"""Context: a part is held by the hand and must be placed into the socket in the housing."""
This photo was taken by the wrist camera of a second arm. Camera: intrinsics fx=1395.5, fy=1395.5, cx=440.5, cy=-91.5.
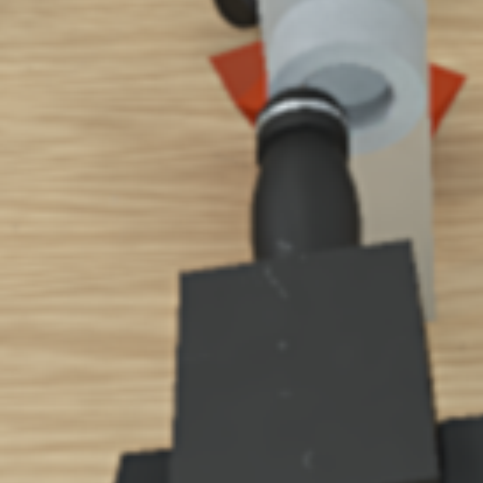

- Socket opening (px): [346, 100]
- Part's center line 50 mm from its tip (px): [309, 317]
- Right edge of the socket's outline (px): [393, 100]
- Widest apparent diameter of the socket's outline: 93 px
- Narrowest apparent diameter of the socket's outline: 67 px
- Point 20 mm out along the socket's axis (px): [347, 172]
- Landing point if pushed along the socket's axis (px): [301, 103]
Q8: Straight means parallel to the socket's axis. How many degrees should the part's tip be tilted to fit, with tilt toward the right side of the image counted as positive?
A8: 3°
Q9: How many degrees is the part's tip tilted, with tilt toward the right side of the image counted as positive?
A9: -3°
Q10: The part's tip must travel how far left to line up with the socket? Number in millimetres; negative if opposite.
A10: -9
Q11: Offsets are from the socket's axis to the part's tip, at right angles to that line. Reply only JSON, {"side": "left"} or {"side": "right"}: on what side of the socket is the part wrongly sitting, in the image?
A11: {"side": "left"}
